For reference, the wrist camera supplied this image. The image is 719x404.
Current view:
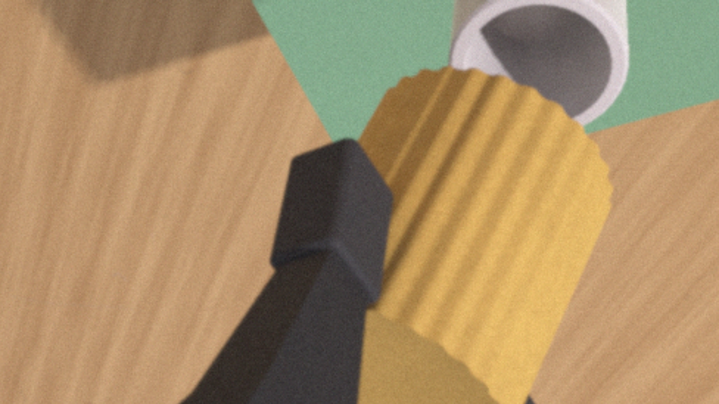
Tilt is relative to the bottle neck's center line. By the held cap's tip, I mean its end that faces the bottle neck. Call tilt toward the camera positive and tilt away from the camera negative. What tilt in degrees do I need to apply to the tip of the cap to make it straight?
-8°
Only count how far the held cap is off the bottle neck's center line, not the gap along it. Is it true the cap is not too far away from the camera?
No
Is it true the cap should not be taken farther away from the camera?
Yes
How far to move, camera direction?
2 mm toward the camera.
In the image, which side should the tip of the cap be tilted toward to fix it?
Left
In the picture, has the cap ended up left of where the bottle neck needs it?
Yes
